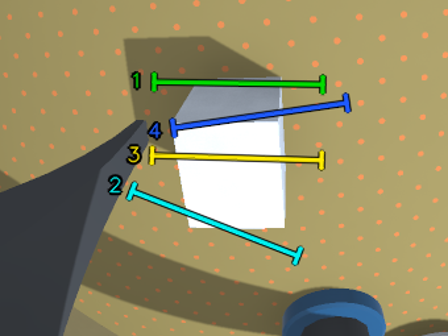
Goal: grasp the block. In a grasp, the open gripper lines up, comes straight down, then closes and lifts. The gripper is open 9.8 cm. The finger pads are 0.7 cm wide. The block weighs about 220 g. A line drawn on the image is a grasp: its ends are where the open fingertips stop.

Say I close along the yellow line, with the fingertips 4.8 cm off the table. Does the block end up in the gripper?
Yes
